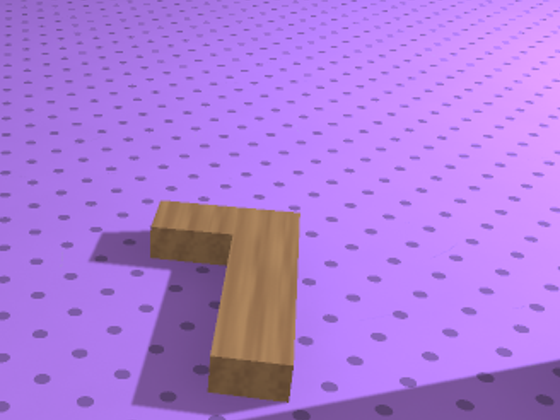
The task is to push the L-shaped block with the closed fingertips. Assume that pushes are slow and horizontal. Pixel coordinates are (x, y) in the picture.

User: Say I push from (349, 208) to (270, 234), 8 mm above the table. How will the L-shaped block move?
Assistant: It slides, and turns counterclockwise by about 15° (seen from above).
